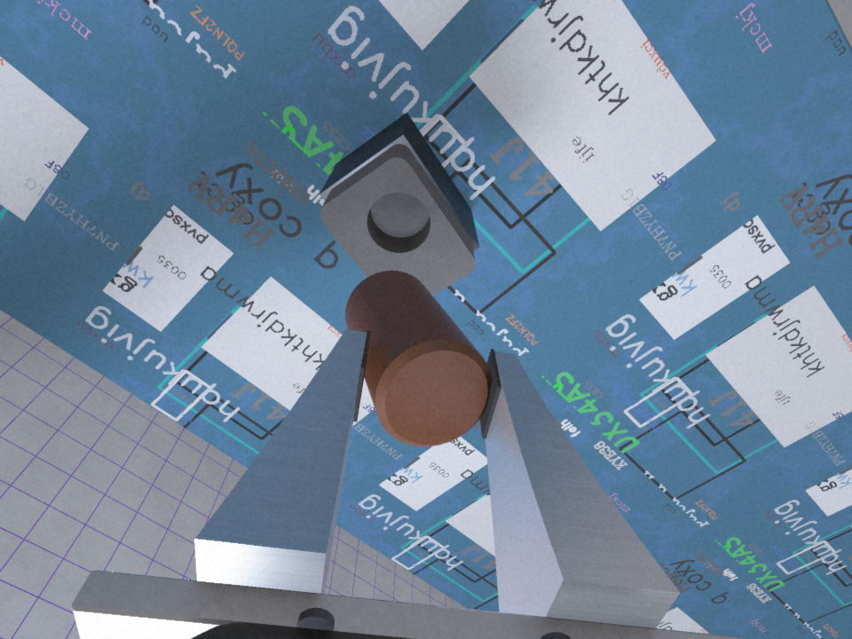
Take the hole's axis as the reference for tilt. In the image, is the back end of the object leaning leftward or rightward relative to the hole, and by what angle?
Rightward, 14°
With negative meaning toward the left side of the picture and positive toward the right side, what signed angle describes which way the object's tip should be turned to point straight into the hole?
+14°
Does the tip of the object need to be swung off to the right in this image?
Yes.
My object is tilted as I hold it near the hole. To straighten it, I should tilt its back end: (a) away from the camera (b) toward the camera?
a
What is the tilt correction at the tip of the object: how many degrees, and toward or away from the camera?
10° toward the camera
